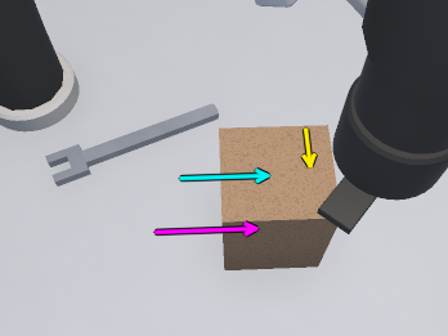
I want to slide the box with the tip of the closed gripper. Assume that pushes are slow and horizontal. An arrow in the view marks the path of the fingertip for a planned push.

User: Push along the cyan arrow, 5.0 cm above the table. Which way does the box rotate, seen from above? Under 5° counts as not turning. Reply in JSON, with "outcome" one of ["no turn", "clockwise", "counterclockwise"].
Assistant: {"outcome": "clockwise"}
